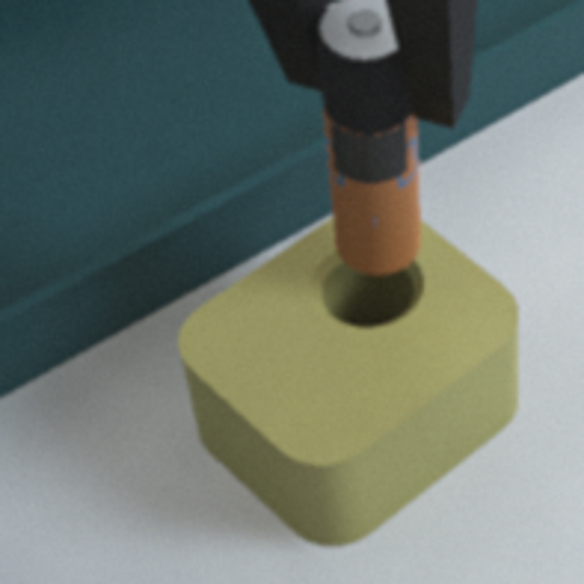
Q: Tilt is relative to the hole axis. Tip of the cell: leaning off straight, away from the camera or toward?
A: Away
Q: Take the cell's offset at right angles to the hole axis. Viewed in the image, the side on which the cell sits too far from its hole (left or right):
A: Right
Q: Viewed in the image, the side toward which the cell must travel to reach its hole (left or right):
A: Left
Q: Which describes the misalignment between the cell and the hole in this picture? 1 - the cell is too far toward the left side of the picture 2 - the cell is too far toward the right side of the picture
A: 2
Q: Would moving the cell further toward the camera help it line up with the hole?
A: Yes
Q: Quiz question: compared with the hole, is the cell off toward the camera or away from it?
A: Away from it
